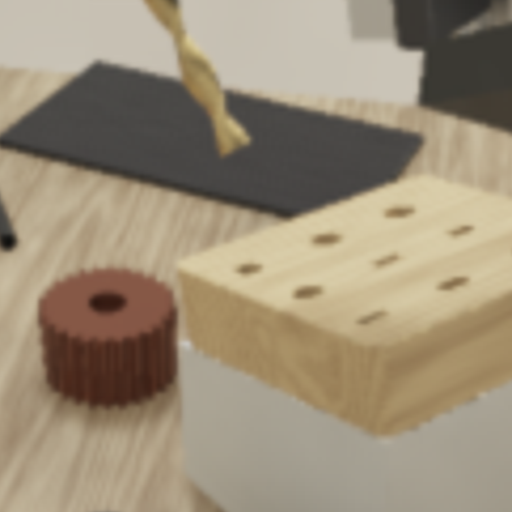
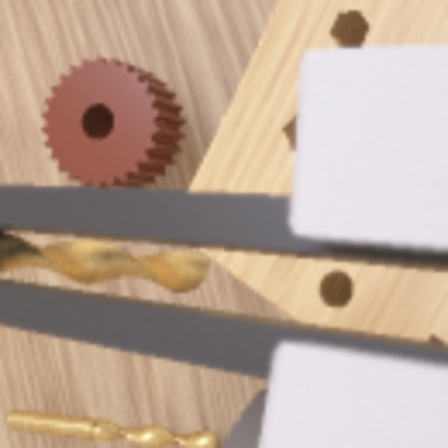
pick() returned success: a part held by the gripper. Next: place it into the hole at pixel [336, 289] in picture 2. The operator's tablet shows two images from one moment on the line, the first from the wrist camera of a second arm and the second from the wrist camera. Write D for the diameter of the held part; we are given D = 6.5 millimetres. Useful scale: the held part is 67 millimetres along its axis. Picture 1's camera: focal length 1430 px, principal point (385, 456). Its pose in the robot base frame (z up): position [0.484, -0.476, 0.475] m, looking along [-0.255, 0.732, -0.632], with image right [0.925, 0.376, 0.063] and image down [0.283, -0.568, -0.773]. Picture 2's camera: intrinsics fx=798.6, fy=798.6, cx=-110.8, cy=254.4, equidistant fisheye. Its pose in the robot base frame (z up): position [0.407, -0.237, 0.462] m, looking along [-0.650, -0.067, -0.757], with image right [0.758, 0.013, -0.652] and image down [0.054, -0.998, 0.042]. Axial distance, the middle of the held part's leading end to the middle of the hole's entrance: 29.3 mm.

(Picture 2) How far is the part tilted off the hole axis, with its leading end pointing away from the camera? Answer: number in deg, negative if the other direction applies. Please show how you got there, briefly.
If it were straight, the part would be seen about 30° from end-on
It's seen about 52° from end-on
Its rear end leans 52 - 30 = 22° away from the camera, so its leading end points towards the camera
Answer: -22

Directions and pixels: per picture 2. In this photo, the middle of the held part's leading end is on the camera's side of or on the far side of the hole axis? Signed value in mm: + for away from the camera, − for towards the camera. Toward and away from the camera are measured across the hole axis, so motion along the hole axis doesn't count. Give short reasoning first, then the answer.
Picture 2: leading end at (200, 274), hole at (336, 289)
Picture 1: leading end at (235, 148), hole at (307, 291)
Let g be the gap along the axis, d the offset away from picture 2's camera, and s the offset downward in picture 2
s ≈ 0.5 mm
In picture 2 it looks 21.5 mm out along the axis: 0.35 g + 0.94 d = 21.5
In picture 1 it looks 29.3 mm out along the axis: 0.93 g + 0.19 d - 0.32 s = 29.3
Solving: g = 29.2 mm, d = 12.0 mm
Answer: 12.0
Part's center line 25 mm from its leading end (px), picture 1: (175, 26)
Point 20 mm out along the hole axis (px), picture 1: (295, 196)
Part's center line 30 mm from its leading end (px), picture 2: (28, 256)
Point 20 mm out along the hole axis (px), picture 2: (292, 283)
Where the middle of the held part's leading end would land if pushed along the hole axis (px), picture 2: (277, 284)
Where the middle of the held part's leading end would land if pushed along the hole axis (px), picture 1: (255, 288)

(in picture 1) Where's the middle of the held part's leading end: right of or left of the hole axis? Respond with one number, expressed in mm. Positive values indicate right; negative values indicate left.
-10.4

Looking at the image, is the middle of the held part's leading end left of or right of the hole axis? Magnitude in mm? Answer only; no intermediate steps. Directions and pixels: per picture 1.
Left, 10.4 mm
